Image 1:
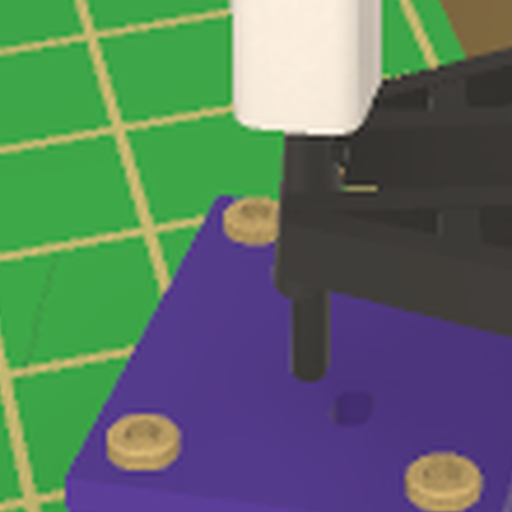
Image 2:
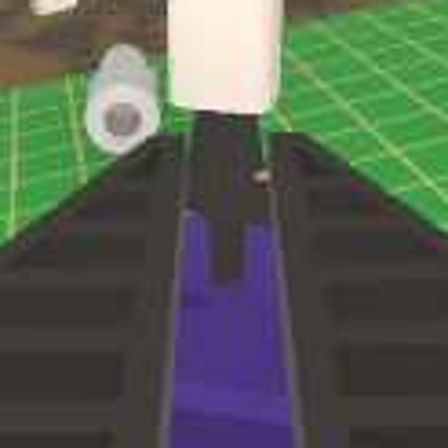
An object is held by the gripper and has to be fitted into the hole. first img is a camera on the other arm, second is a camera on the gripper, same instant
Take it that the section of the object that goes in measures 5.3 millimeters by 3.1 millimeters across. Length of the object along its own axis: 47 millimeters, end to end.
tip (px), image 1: [311, 367]
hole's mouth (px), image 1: [352, 408]
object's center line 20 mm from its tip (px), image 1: [309, 175]
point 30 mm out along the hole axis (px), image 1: [350, 115]
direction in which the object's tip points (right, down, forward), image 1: [0.01, 0.88, 0.48]
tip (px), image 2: [226, 277]
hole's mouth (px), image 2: [191, 300]
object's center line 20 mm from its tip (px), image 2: [226, 149]
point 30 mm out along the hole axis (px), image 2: [185, 99]
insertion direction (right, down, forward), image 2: [0.01, 0.94, 0.35]
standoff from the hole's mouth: 1.2 mm
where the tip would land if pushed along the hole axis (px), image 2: [226, 285]
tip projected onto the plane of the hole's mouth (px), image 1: [312, 378]
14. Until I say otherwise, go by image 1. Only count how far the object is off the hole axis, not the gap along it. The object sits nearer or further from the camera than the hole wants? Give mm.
Further, 5.0 mm.
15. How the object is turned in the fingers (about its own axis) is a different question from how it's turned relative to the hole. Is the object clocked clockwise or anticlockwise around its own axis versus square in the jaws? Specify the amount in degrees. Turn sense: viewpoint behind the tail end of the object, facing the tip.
13.6° clockwise
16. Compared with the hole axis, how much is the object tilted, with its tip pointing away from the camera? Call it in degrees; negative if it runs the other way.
-0.4
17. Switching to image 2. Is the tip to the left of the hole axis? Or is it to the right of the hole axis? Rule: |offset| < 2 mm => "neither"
right
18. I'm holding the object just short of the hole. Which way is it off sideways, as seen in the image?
Right.
